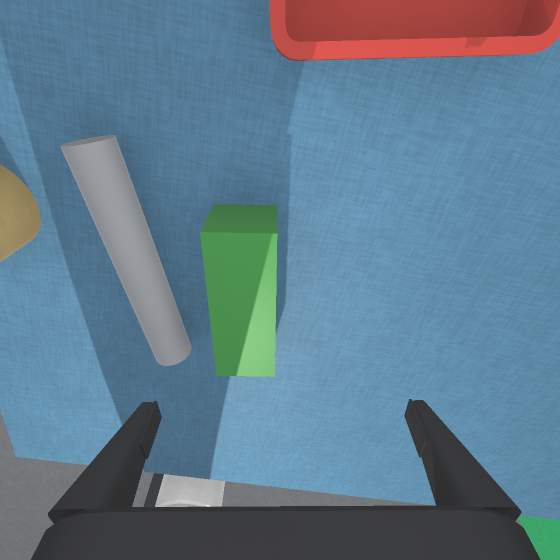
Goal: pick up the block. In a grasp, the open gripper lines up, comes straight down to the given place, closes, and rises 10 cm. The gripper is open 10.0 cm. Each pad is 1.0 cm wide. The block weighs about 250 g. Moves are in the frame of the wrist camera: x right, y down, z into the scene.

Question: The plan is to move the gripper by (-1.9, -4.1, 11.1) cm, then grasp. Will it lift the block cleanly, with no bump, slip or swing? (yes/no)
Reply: yes

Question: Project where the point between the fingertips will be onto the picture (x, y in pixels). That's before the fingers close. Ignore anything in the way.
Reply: (256, 295)

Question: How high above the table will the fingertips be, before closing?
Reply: 3.1 cm

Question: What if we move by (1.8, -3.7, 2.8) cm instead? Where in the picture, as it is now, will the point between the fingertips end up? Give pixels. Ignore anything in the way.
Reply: (318, 310)

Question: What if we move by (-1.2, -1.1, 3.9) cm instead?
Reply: (258, 358)

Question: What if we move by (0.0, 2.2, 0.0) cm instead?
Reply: (282, 461)

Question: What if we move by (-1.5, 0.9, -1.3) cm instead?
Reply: (241, 446)
